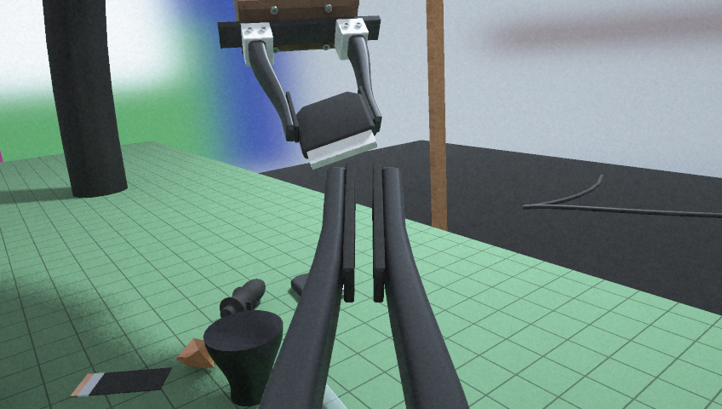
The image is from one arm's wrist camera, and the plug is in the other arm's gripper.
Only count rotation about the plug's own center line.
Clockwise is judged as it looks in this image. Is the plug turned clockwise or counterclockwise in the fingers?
counterclockwise

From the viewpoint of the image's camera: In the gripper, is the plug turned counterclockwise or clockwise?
counterclockwise
